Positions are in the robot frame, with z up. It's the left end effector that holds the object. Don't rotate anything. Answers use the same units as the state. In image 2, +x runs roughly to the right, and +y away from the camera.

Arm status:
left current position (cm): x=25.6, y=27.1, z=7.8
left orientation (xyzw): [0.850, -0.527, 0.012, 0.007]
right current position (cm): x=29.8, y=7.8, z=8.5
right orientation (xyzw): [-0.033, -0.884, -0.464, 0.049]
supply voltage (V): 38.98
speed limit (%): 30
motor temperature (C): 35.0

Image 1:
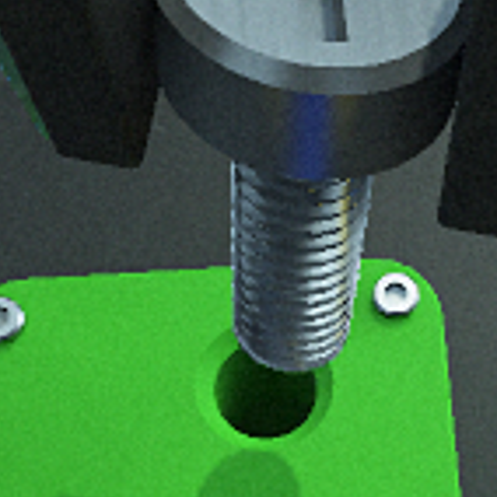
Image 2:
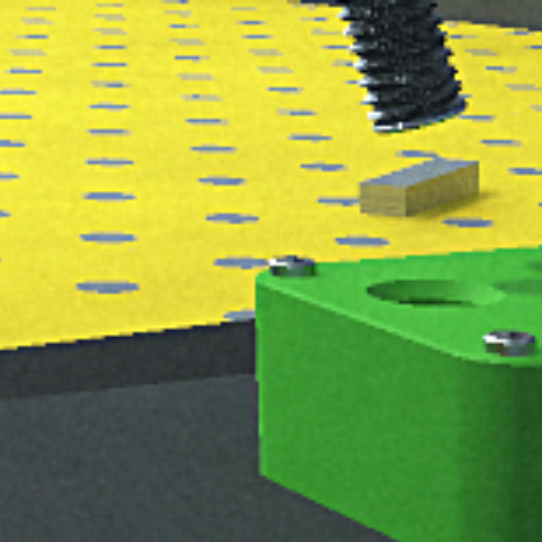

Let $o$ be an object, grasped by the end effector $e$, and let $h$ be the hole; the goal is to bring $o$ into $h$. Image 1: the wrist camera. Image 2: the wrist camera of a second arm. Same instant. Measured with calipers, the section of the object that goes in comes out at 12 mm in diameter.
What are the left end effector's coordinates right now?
x=25.6, y=27.1, z=7.8
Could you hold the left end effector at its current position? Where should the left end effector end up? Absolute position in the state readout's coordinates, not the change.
x=25.6, y=27.1, z=7.8
